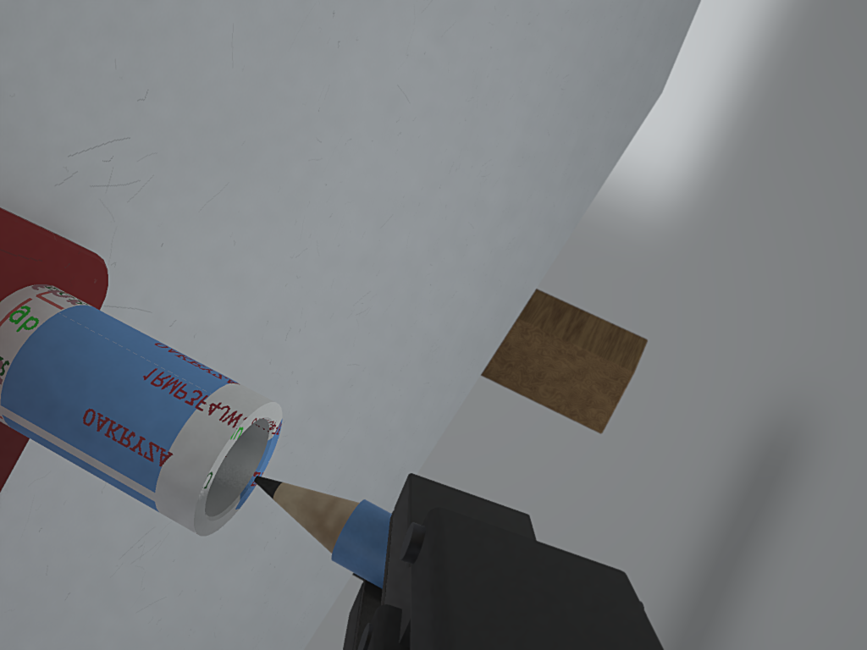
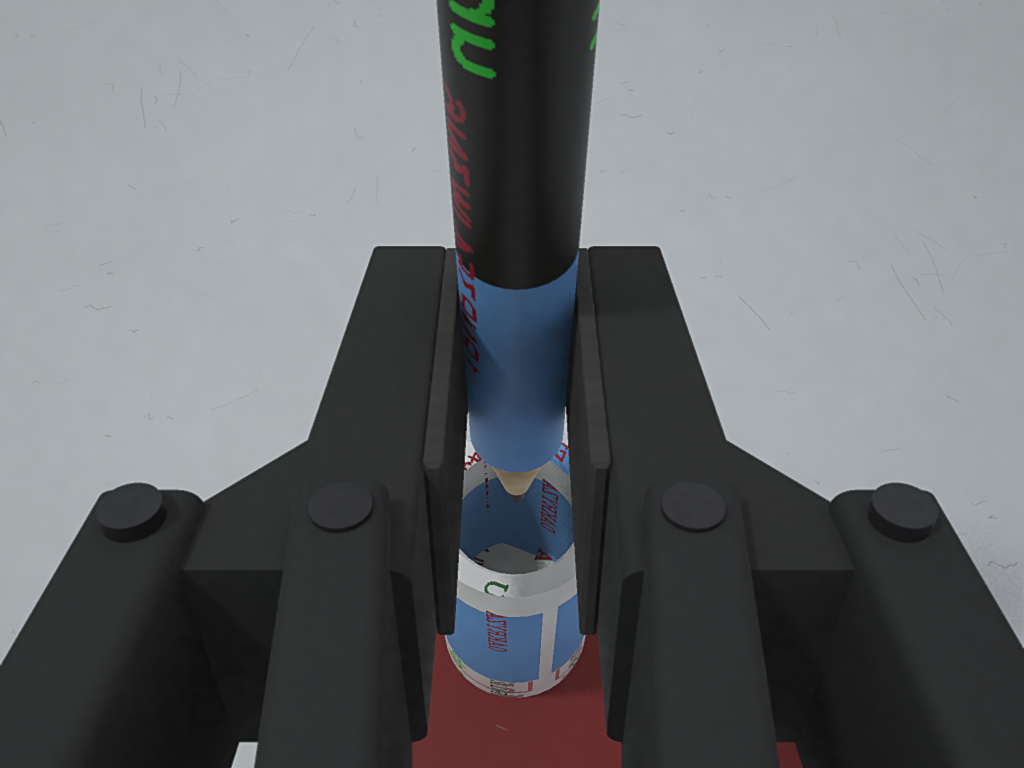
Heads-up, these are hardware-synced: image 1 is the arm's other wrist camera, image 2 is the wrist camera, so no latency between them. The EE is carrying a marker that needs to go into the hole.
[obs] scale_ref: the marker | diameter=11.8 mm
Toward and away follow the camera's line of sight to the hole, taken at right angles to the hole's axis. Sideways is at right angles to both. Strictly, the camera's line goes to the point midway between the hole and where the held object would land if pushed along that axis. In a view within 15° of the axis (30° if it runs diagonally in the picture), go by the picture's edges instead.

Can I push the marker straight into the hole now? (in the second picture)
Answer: Yes. It's lined up and straight, so guide it straight in.
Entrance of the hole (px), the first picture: (240, 468)
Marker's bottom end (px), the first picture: (255, 478)
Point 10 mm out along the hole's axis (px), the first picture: (287, 494)
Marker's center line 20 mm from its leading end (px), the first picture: (351, 531)
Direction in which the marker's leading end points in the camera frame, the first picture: [-0.88, -0.43, 0.19]
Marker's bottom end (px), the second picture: (516, 499)
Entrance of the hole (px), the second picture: (514, 509)
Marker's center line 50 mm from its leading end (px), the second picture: (517, 276)
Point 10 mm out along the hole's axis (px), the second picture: (514, 477)
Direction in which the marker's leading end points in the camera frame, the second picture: [0.00, 0.54, 0.84]
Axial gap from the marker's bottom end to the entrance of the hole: 0.003 m
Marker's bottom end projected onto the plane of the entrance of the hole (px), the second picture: (516, 509)
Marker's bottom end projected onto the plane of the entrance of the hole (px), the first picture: (240, 470)
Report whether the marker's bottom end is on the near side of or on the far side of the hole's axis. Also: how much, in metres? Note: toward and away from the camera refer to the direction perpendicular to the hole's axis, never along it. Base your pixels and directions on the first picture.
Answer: 0.000 m
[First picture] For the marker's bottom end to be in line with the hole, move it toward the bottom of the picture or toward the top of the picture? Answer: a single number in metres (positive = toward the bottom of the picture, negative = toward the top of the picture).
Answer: 0.000
